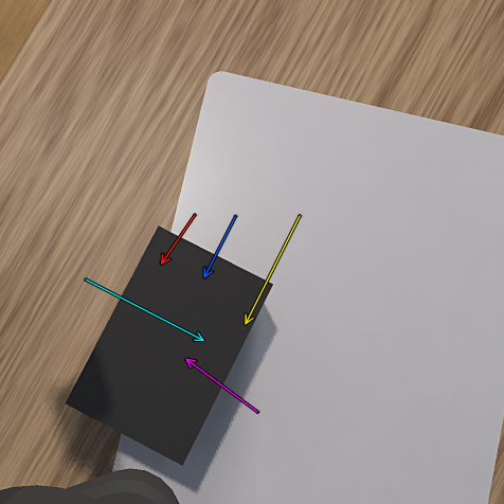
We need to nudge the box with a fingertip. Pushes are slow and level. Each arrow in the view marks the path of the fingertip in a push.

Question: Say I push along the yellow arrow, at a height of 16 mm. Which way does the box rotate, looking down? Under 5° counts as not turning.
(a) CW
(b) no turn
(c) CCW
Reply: a
